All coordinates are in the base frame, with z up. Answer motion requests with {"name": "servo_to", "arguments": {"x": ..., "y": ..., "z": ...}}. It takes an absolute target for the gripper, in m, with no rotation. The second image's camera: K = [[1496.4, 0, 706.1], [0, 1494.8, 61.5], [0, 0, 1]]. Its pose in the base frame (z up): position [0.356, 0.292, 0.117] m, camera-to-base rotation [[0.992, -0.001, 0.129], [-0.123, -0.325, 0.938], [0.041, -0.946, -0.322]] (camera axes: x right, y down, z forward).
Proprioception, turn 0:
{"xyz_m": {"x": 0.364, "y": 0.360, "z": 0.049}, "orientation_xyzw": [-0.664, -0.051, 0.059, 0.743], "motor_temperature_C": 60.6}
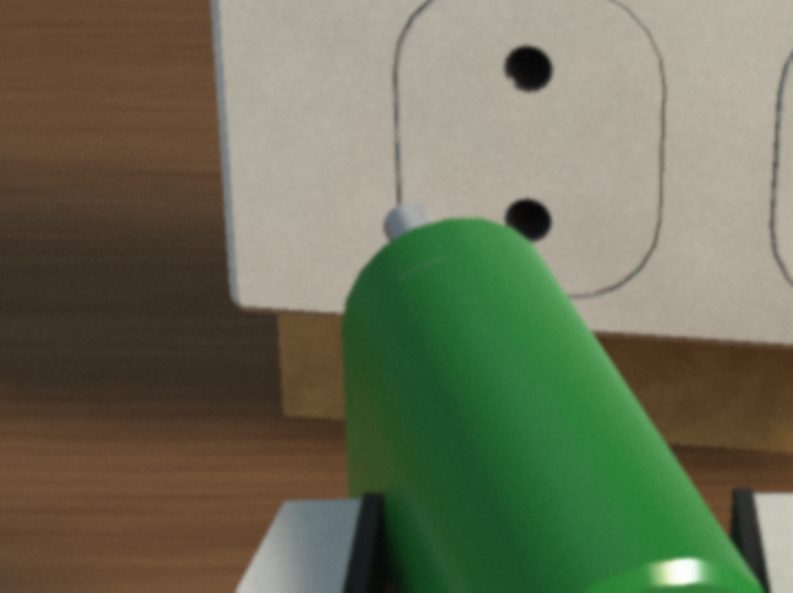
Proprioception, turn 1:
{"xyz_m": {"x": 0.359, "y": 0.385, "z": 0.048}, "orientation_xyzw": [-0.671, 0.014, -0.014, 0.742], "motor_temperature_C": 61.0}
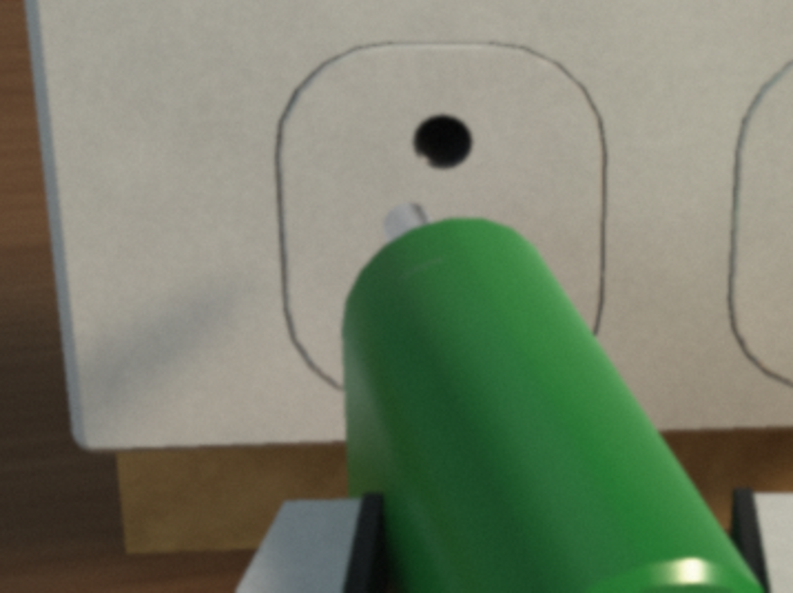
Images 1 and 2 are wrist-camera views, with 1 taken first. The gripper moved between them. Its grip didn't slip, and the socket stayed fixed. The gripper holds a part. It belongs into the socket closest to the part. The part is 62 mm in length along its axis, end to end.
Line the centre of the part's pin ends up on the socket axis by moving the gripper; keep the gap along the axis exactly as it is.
{"name": "servo_to", "arguments": {"x": 0.362, "y": 0.385, "z": 0.052}}
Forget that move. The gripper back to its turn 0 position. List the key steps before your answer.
Now at {"x": 0.359, "y": 0.385, "z": 0.048}
Move by {"x": 0.005, "y": -0.025, "z": 0.001}
x: 0.359 + 0.005 = 0.364
y: 0.385 - 0.025 = 0.360
z: 0.048 + 0.001 = 0.049
Answer: {"name": "servo_to", "arguments": {"x": 0.364, "y": 0.360, "z": 0.049}}
